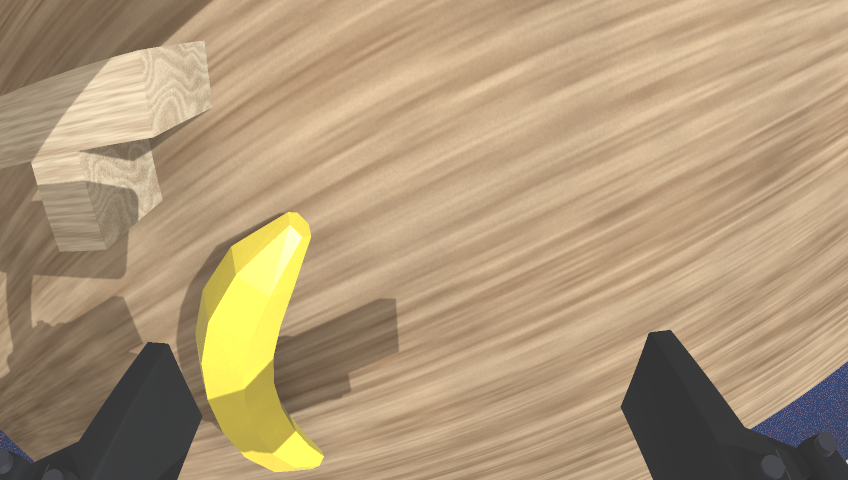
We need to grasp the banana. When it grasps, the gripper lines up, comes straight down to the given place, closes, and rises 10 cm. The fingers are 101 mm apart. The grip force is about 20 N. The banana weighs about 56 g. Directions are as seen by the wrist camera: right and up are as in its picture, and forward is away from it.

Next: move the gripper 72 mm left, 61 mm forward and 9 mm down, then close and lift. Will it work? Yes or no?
Yes
